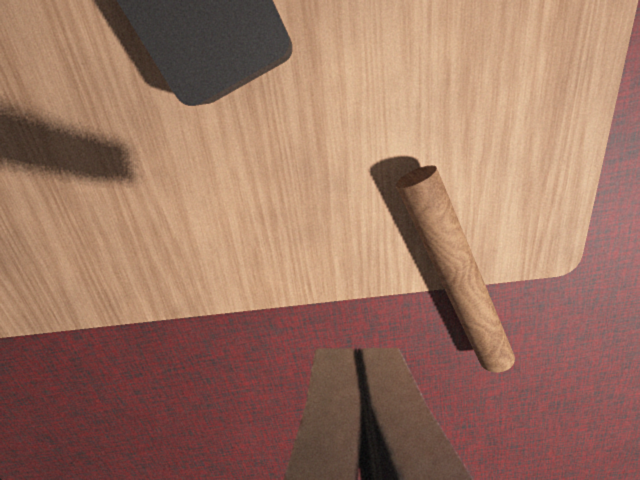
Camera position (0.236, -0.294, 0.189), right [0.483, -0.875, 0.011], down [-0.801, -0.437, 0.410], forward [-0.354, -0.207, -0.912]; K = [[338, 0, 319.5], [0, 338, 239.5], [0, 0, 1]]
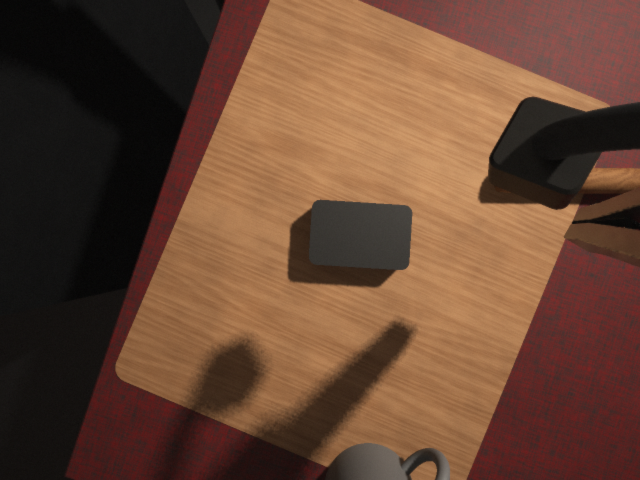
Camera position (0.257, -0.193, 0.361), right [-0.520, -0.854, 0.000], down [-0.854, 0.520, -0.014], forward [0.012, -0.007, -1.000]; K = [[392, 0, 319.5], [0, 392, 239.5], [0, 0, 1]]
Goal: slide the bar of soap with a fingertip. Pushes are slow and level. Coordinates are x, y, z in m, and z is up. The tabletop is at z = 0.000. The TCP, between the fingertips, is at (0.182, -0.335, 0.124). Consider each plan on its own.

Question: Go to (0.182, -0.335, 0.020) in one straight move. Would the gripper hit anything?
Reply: No.

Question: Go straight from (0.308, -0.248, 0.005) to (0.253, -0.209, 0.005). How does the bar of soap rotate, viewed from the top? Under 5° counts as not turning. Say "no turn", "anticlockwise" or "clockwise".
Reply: anticlockwise

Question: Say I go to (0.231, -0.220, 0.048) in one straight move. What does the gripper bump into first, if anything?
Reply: Nothing

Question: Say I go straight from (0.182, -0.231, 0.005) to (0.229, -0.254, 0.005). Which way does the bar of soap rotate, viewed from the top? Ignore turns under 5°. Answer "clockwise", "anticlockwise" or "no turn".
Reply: anticlockwise
